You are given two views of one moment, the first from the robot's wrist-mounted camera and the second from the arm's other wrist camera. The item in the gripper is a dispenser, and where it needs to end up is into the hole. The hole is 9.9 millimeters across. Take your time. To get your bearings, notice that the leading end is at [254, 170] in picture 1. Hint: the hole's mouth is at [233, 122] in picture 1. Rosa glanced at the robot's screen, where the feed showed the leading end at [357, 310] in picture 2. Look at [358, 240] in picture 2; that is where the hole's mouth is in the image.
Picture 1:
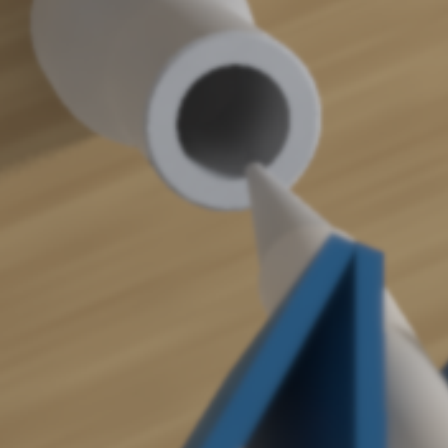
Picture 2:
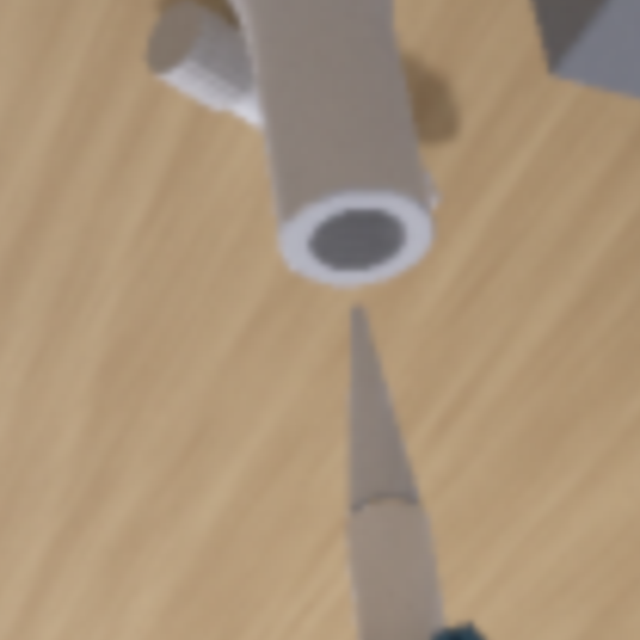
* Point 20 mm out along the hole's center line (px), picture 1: [283, 169]
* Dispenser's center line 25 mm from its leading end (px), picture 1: [311, 276]
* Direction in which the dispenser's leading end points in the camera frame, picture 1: [-0.19, -0.11, 0.98]
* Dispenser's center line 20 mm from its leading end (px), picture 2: [380, 476]
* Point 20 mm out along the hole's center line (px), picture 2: [387, 406]
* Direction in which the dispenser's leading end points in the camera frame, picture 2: [-0.17, -0.80, 0.57]
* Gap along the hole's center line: 9.7 mm
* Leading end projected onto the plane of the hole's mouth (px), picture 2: [343, 231]
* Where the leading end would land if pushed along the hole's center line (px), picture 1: [231, 147]
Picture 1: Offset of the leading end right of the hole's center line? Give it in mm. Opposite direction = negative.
-0.2
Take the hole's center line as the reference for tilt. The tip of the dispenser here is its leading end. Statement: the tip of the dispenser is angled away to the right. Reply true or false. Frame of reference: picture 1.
true
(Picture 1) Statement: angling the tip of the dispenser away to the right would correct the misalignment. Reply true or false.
false
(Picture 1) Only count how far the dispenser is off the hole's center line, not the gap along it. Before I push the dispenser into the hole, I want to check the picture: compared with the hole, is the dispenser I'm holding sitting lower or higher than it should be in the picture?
lower
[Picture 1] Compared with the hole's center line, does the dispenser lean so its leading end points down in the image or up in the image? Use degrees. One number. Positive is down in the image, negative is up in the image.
-5
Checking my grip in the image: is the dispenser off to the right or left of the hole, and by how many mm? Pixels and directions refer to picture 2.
Left, 1.3 mm
